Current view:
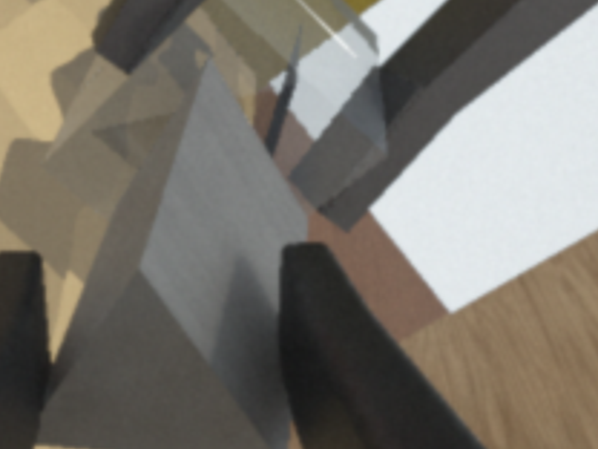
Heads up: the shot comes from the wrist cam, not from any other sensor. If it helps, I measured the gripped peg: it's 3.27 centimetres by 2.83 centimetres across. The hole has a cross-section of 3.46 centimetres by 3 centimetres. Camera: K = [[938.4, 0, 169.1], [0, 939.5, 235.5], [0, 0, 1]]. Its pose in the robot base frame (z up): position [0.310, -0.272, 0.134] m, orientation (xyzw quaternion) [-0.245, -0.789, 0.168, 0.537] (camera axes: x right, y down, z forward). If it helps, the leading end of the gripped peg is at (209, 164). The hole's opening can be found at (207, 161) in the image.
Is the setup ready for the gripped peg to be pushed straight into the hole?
No. Twist the gripped peg 44° clockwise, as seen from its rear end. Then slide it straight in.
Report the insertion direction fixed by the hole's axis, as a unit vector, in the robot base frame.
[-0.91, -0.39, 0.12]
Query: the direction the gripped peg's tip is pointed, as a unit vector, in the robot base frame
[-0.92, -0.37, 0.13]
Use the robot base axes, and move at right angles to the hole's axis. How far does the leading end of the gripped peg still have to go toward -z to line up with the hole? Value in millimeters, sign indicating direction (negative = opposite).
+0.5
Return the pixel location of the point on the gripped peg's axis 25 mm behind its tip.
(186, 252)
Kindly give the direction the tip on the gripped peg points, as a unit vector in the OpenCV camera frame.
[0.17, -0.56, 0.81]
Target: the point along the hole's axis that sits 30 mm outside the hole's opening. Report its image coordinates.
(182, 272)
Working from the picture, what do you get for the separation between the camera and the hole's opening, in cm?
15.4 cm
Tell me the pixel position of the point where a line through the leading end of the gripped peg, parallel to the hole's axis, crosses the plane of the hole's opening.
(210, 160)
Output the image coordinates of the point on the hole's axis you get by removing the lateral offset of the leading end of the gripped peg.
(206, 165)
